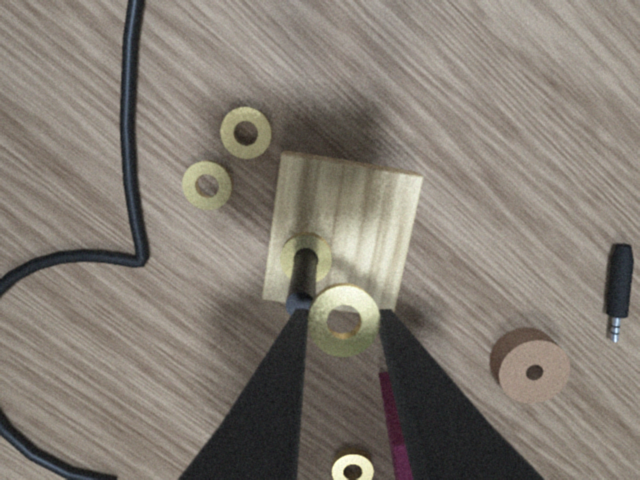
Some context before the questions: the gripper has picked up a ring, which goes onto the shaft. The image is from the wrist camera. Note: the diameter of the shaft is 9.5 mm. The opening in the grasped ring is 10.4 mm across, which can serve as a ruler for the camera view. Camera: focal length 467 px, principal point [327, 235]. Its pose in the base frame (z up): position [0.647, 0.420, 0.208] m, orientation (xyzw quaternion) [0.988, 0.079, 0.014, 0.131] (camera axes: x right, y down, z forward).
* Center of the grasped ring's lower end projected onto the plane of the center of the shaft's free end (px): [341, 309]
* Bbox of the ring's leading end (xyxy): [307, 282, 376, 350]
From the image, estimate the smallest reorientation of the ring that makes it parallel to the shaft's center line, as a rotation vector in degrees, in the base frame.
[10, -2, 0]
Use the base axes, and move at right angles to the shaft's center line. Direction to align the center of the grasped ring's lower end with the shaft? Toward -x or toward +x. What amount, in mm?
-x, 13.2 mm
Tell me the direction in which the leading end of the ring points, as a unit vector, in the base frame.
[-0.03, -0.18, -0.98]
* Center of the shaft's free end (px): [300, 305]
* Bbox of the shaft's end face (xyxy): [285, 291, 315, 319]
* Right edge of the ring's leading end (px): [376, 316]
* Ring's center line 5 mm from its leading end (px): [344, 321]
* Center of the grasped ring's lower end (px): [342, 316]
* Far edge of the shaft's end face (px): [300, 319]
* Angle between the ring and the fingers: 10 deg
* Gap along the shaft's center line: 5.9 mm
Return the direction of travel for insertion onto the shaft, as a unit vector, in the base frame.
[0.00, 0.00, -1.00]
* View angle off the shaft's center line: 24 deg
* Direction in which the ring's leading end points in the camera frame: [-0.06, -0.09, 0.99]
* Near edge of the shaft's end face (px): [300, 291]
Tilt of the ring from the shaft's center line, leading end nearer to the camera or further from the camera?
Further
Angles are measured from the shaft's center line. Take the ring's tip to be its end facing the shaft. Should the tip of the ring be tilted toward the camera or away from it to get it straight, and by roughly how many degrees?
Toward the camera, 10°
